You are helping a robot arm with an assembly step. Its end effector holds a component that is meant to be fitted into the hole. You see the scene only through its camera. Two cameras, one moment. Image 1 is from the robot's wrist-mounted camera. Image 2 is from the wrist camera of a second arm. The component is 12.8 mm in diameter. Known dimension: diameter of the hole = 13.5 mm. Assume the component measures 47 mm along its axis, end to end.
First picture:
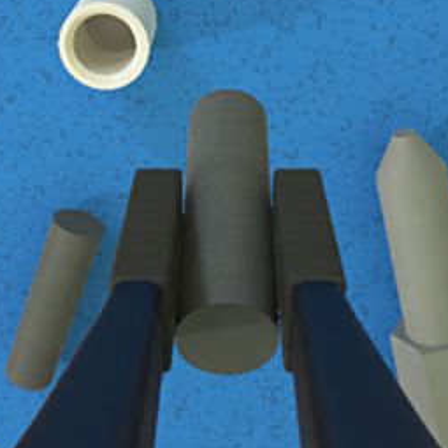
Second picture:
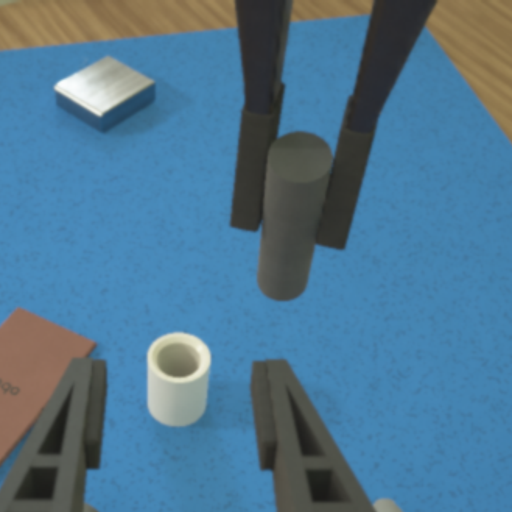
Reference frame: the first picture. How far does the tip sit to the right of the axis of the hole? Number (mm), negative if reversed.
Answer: 25.3
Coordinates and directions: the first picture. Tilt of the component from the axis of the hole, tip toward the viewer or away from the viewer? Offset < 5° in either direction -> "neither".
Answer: Toward
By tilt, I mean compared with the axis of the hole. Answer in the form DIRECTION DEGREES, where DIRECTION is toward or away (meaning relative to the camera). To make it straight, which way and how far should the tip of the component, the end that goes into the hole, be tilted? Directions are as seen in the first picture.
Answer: away 13
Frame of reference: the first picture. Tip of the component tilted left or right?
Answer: Left
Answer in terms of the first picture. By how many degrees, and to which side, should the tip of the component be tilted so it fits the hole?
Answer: 3° to the right
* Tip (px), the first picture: (228,121)
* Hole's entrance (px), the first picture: (103,46)
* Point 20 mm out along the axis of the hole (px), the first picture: (90,75)
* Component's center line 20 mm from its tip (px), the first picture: (227,198)
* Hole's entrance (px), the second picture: (178,357)
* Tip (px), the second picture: (282,279)
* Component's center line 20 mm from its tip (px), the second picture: (288,233)
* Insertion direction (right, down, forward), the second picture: [-0.02, 0.61, 0.79]
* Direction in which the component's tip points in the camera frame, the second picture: [0.05, 0.41, 0.91]
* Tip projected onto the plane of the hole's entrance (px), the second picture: (263,379)
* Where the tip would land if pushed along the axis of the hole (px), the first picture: (228,50)
